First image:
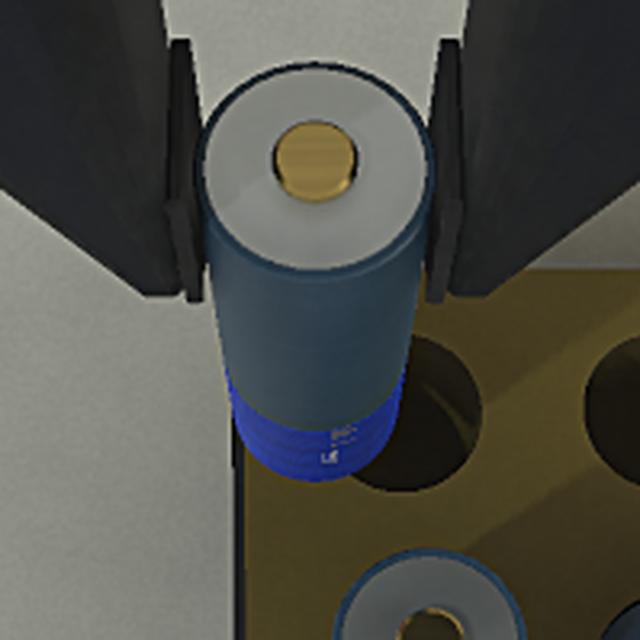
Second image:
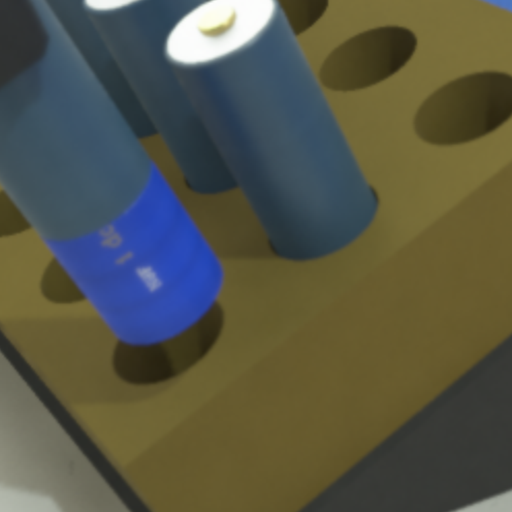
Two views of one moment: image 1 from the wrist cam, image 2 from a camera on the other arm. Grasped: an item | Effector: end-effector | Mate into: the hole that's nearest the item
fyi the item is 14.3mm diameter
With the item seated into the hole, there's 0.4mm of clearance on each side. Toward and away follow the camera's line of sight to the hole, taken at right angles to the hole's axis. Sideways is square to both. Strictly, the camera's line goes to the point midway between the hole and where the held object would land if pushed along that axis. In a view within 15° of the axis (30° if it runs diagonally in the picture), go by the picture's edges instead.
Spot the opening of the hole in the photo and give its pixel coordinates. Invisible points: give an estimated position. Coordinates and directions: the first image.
(400, 412)
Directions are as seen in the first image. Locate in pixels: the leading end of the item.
(315, 402)
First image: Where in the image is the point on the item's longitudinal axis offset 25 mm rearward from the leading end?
(315, 307)
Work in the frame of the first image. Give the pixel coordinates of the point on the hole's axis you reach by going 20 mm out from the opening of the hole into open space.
(413, 353)
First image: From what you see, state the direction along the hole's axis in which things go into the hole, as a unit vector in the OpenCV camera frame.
[0.00, 0.11, 0.99]
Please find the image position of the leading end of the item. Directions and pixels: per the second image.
(168, 298)
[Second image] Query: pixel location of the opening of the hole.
(167, 338)
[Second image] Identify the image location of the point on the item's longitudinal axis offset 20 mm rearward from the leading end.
(77, 172)
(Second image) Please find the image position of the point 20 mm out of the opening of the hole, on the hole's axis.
(88, 219)
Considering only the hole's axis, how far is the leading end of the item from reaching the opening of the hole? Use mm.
10 mm
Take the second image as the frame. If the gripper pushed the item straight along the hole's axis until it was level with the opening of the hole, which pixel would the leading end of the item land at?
(206, 357)
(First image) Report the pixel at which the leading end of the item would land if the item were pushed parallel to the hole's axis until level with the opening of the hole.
(314, 429)
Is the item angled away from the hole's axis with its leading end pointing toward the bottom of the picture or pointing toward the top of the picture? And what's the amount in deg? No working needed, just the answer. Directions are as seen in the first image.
2.0° down
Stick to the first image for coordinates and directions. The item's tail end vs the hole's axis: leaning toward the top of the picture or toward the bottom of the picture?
up
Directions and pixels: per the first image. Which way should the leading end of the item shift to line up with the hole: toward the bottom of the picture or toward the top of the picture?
up
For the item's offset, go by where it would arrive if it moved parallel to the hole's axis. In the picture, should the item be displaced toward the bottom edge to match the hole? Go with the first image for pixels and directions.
No
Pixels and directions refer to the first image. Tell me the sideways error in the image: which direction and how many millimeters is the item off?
Left, 8 mm
